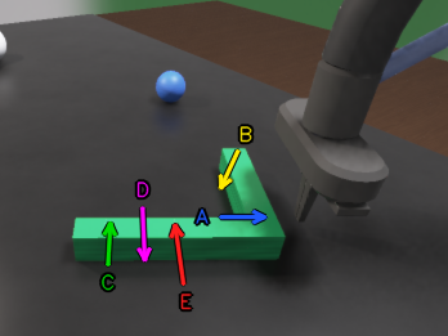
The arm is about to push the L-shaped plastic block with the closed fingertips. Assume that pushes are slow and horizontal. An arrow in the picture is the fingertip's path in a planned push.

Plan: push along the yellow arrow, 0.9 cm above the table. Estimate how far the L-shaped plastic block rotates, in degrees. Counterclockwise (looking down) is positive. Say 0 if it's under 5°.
0

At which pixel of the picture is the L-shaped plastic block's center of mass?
(208, 216)

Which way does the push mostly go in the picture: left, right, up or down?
down

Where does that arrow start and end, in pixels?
From (237, 151) to (221, 187)
